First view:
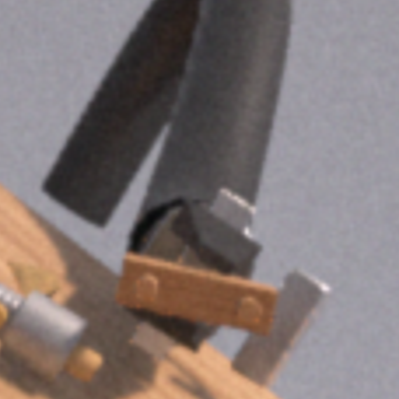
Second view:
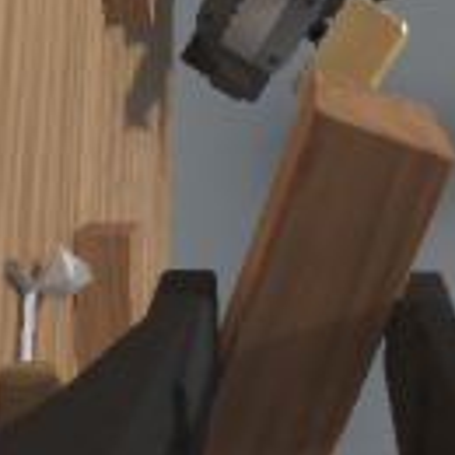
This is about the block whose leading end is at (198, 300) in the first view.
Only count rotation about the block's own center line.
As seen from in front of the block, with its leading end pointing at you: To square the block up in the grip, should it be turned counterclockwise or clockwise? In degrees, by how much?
19 degrees clockwise
